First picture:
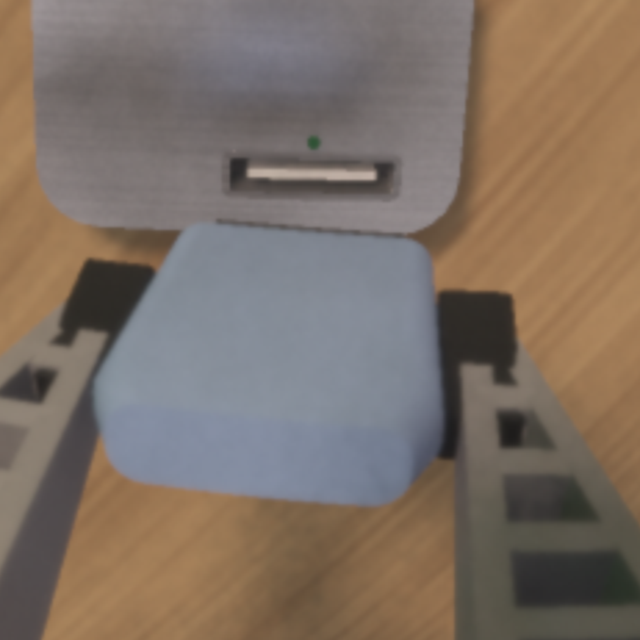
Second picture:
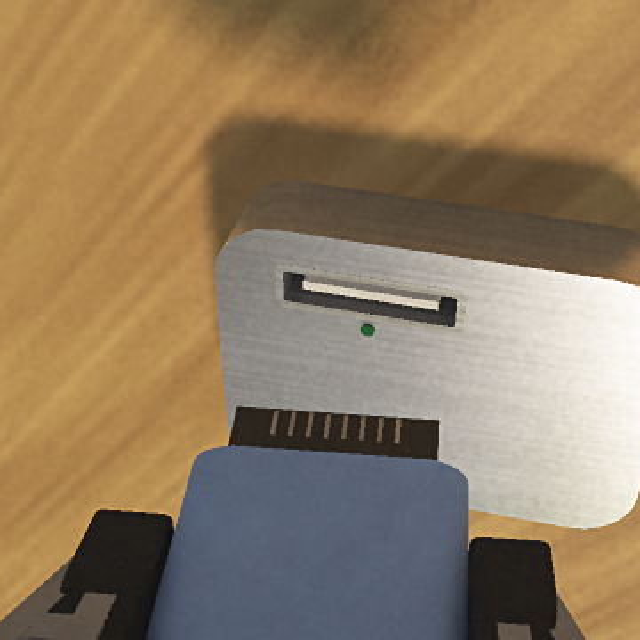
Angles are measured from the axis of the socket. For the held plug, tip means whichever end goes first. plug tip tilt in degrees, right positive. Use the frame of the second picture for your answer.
-9
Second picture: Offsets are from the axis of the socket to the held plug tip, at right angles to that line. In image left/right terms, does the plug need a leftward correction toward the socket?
Yes
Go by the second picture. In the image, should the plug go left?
Yes
